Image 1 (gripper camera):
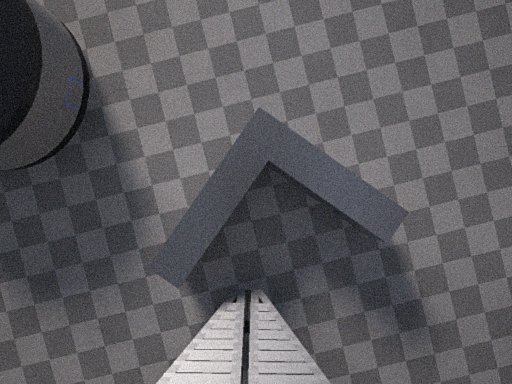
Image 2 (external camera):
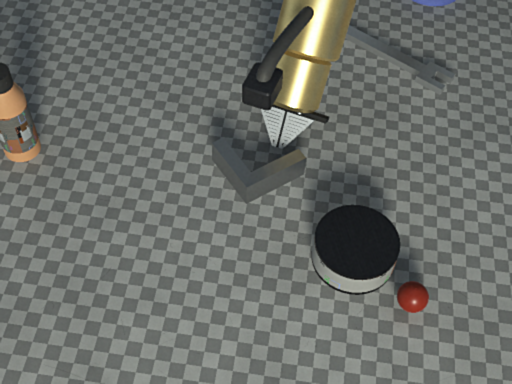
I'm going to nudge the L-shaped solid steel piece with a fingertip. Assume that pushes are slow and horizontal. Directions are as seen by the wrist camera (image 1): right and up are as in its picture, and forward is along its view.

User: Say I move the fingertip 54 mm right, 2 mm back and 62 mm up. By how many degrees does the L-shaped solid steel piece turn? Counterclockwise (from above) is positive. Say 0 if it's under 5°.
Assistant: 31

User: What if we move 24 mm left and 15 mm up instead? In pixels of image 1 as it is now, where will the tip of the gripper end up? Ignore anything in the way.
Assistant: (197, 264)
